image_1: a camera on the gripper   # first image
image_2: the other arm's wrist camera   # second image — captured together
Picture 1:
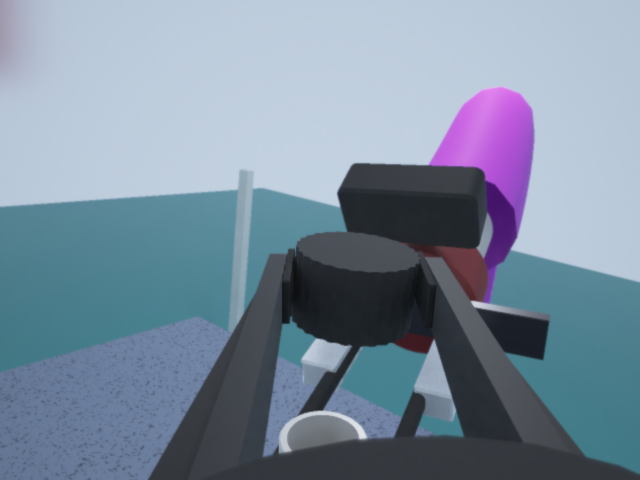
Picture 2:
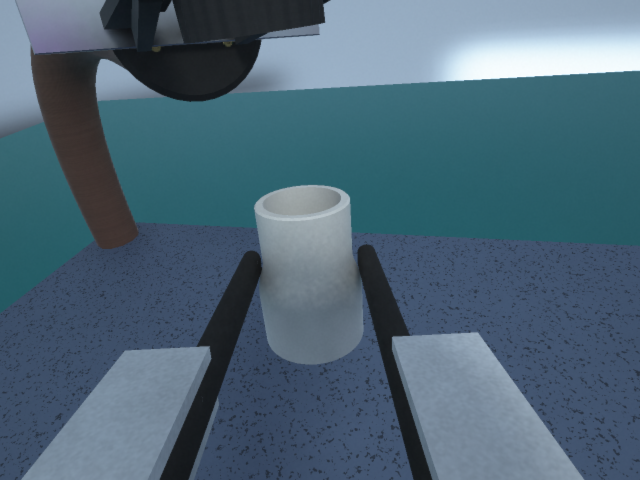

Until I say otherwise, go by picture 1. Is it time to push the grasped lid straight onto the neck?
Not yet. Tilt the grasped lid's tail end 4 degrees to the left and 3 degrees nearer to the camera, pivoting on its leading end. Move the grasped lid 6.9 mm to the left and 2.4 mm further from the camera. Then guide it straight on.
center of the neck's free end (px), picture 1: [323, 437]
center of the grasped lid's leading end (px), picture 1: [349, 318]
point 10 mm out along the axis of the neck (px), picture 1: [323, 412]
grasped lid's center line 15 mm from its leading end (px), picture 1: [355, 270]
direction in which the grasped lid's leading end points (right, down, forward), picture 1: [-0.10, 0.95, 0.30]
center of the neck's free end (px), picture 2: [301, 199]
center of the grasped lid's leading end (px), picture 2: [255, 32]
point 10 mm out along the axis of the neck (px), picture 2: [298, 167]
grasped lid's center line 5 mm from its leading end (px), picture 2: [251, 9]
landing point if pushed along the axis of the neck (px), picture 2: [277, 202]
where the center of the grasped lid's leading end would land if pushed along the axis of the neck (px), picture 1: [344, 443]
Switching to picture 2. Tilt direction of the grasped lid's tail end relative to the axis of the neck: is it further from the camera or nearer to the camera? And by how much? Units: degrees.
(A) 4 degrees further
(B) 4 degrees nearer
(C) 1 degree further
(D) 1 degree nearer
B
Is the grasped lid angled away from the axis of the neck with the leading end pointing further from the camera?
yes
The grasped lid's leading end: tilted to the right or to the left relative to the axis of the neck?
right
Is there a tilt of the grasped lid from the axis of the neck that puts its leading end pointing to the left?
no
